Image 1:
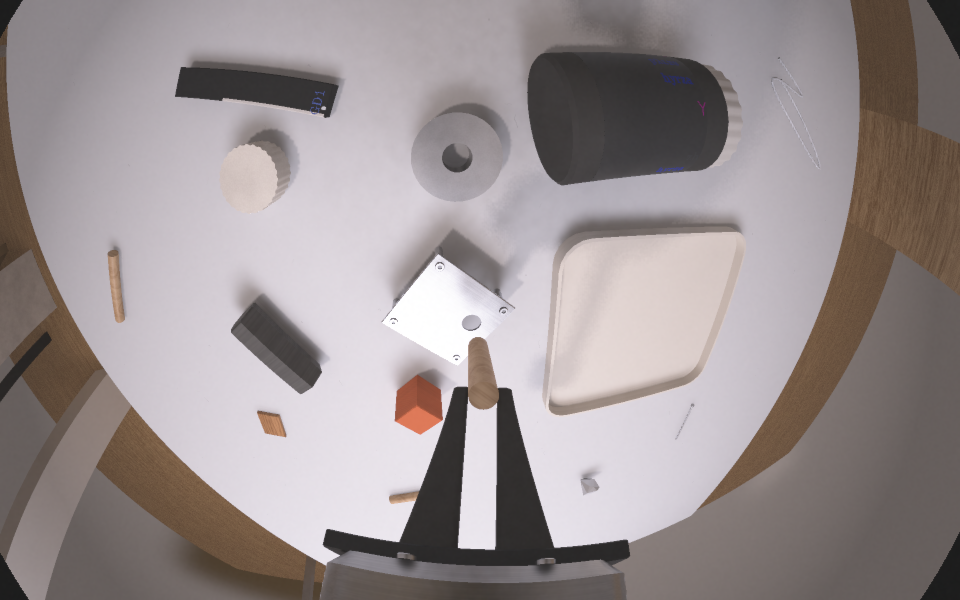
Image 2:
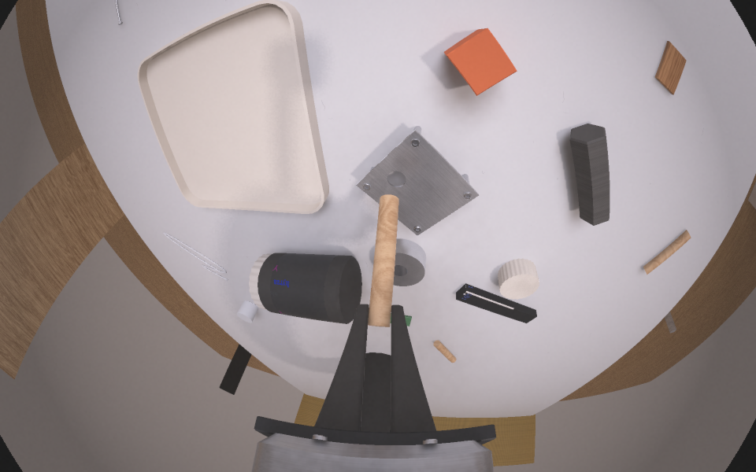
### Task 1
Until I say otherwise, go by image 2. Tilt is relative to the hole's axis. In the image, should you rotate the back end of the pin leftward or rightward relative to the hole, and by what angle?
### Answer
Leftward, 9°

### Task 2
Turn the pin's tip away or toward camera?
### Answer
away

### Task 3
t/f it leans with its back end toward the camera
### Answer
false

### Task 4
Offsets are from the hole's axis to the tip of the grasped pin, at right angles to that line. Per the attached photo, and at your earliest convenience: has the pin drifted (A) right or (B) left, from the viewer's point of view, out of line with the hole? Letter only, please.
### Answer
B

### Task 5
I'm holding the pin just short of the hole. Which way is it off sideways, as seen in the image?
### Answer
Left.

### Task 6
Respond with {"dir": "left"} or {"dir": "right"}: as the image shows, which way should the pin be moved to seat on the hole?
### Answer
{"dir": "right"}
